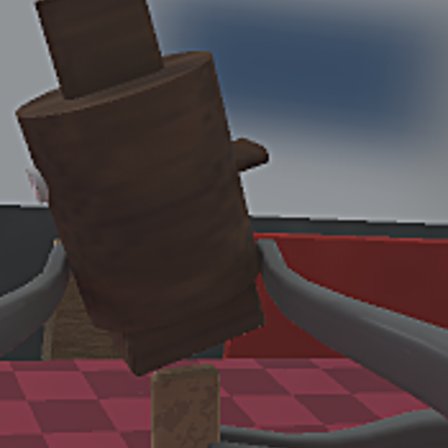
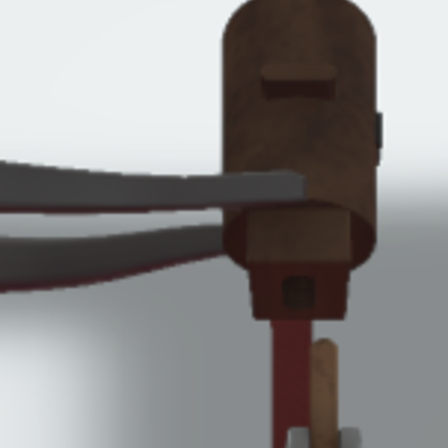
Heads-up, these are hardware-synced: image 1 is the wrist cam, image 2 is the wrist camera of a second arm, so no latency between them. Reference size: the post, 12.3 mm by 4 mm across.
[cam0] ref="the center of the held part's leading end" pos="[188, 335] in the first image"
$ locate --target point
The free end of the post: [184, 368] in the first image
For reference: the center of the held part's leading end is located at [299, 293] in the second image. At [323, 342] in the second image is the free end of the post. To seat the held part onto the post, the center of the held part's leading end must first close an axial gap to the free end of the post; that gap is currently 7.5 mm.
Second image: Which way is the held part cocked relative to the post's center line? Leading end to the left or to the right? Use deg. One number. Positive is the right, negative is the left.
0

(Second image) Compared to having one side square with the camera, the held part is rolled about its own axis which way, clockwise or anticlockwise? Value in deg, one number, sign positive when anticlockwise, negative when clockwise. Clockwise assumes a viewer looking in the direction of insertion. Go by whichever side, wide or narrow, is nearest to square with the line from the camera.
0

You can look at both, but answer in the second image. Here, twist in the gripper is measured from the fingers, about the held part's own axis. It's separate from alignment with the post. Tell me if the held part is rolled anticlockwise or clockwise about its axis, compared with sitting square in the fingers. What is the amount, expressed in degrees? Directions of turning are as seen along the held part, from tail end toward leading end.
18° anticlockwise

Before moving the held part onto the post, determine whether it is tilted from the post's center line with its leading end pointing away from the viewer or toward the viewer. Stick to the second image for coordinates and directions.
Toward

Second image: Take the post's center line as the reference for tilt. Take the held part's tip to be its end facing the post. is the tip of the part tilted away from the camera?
no
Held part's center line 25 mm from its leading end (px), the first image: [148, 197]
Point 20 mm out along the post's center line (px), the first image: [183, 256]
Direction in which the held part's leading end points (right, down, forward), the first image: [0.27, 0.93, 0.23]
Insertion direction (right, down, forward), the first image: [0.02, 0.99, 0.17]
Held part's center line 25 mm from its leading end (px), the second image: [299, 150]
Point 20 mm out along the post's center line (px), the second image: [323, 212]
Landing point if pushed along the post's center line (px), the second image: [299, 342]
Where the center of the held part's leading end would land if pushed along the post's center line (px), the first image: [188, 377]

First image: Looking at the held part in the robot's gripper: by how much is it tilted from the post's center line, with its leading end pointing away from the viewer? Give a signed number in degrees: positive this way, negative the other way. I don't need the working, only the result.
+5

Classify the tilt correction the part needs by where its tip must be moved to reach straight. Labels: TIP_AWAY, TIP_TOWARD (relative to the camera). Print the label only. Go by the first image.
TIP_TOWARD
